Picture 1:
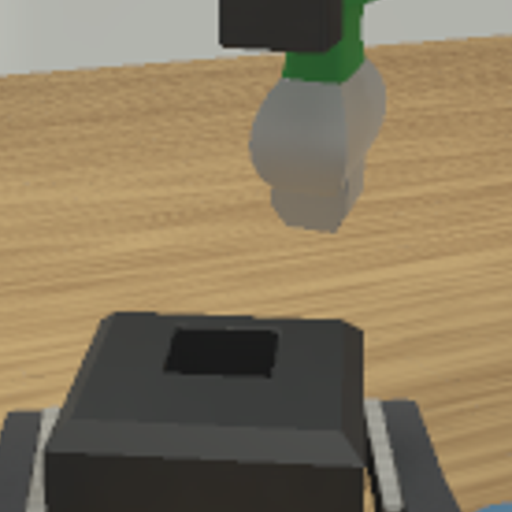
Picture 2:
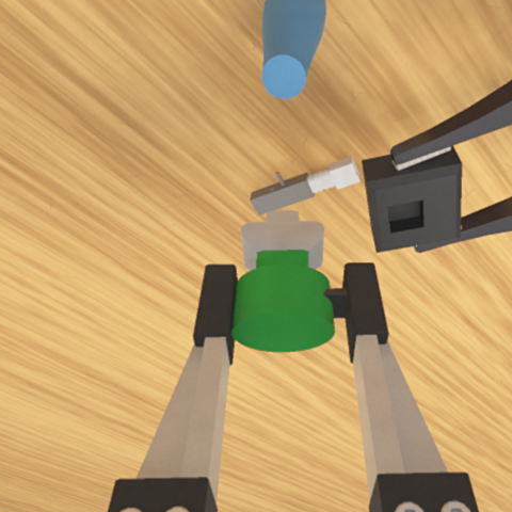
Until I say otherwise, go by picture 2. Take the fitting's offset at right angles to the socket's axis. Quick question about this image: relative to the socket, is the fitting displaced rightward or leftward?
It's displaced leftward.
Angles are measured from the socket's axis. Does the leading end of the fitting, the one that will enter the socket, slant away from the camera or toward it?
away
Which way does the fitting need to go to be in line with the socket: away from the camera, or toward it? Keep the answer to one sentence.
It needs to go away from the camera.
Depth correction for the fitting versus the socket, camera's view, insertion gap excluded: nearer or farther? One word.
farther
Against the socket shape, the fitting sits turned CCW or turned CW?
CW
